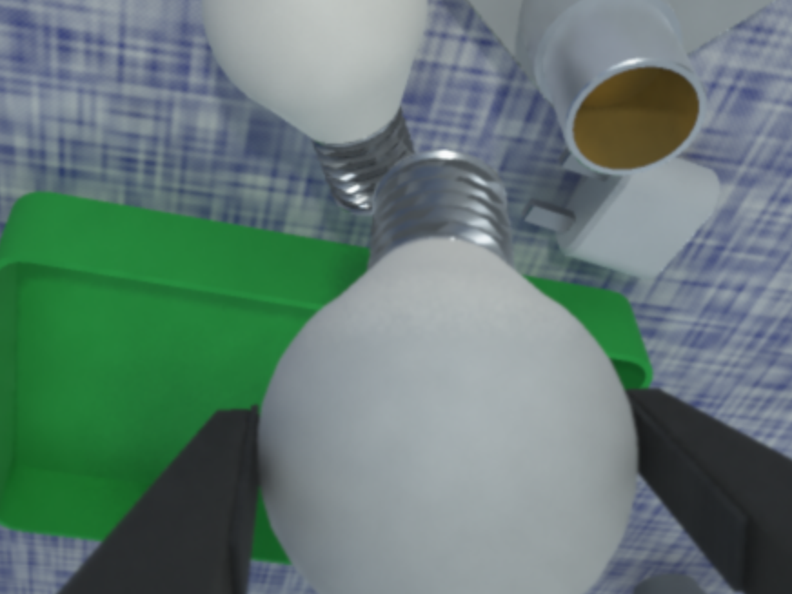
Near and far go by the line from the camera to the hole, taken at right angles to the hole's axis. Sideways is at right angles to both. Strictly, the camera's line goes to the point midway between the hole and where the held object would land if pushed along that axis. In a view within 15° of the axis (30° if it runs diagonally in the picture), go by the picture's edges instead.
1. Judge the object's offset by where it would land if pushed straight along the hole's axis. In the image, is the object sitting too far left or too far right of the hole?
Left
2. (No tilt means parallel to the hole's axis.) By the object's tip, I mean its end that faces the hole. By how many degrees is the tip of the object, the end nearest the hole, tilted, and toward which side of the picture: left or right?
5° to the right
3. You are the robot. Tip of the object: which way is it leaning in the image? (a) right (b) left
a
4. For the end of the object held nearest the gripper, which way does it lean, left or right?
left
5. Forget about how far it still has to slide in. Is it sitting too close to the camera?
Yes
